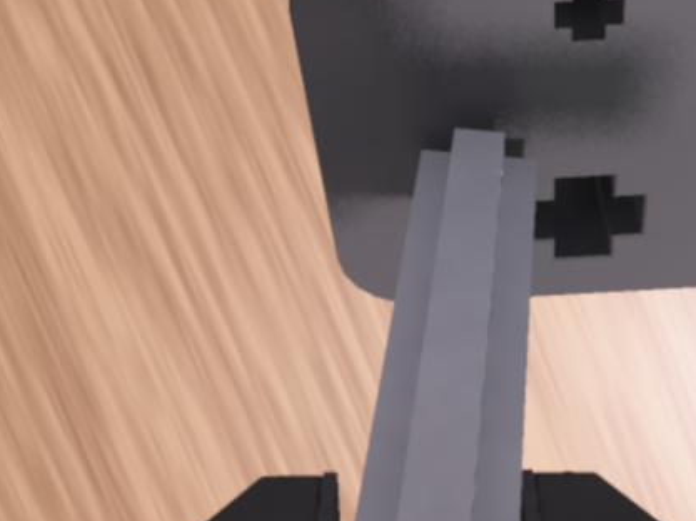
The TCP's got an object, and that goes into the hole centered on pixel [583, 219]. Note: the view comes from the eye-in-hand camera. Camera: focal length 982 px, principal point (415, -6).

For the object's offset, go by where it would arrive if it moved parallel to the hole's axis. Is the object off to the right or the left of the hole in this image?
The left
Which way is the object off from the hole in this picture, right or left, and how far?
Left, 13.1 mm
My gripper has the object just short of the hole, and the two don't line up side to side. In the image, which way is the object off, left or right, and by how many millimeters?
Left, 13.1 mm
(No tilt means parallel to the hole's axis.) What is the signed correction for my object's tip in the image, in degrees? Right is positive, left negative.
-8°
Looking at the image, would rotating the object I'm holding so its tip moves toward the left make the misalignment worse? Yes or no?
No
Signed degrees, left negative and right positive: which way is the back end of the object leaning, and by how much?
-8°
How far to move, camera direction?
14.6 mm away from the camera.
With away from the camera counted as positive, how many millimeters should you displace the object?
14.6 mm
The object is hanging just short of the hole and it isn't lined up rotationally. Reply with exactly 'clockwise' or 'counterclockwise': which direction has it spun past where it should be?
clockwise
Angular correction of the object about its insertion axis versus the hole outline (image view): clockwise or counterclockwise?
counterclockwise
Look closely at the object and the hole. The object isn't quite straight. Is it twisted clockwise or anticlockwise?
clockwise
